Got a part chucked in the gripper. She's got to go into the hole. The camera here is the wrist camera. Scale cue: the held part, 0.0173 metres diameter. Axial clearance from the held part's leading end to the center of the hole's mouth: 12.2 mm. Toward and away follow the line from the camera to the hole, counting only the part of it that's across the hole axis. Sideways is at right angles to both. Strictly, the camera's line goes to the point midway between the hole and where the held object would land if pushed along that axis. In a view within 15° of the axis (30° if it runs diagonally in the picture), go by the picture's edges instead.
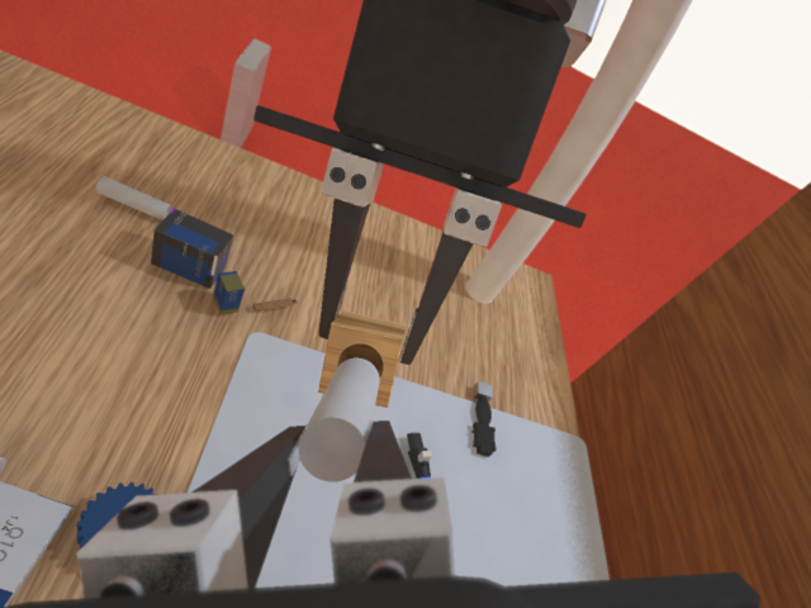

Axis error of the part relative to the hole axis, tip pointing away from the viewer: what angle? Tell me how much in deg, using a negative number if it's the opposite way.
3.2
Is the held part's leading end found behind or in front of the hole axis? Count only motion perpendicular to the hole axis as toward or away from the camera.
Behind
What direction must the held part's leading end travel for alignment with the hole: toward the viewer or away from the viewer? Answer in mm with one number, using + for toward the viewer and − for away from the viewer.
1.8
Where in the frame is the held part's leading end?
(356, 380)
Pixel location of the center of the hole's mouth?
(360, 365)
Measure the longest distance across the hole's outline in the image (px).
46
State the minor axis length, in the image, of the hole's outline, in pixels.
44
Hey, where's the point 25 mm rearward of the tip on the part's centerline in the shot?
(349, 400)
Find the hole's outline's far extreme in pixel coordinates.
(351, 385)
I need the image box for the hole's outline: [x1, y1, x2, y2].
[337, 343, 383, 387]
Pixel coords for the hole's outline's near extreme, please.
(369, 345)
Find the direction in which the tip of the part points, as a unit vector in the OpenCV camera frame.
[-0.01, -0.14, 0.99]
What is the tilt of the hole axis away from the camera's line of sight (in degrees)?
18.2
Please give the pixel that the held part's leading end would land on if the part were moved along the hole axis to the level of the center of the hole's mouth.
(360, 370)
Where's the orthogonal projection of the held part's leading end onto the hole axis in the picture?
(356, 375)
